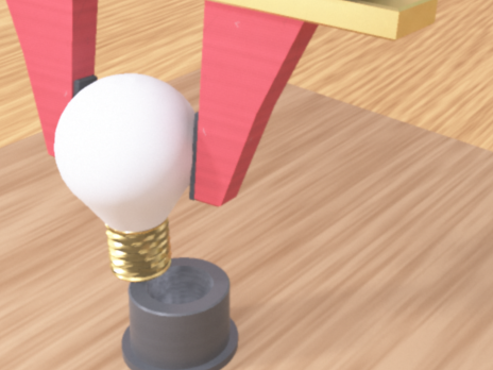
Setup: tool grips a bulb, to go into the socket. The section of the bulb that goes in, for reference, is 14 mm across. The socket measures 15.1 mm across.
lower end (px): (141, 265)
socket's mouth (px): (179, 284)
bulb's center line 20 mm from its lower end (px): (134, 191)
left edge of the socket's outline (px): (145, 286)
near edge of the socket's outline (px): (180, 303)
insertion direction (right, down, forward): [-0.08, 0.92, 0.39]
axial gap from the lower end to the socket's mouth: 2.4 mm
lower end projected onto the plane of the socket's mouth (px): (141, 274)
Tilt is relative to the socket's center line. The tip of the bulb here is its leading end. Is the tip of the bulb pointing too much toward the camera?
No
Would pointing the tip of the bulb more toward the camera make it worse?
No
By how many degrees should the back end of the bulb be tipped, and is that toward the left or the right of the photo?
2°, toward the right.
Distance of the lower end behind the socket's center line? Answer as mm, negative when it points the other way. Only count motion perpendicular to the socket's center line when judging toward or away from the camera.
5.2
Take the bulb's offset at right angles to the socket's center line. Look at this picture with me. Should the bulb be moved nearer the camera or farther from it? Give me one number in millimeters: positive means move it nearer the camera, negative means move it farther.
+5.2 mm
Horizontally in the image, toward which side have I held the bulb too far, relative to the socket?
The left.
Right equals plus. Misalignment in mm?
-8.4 mm
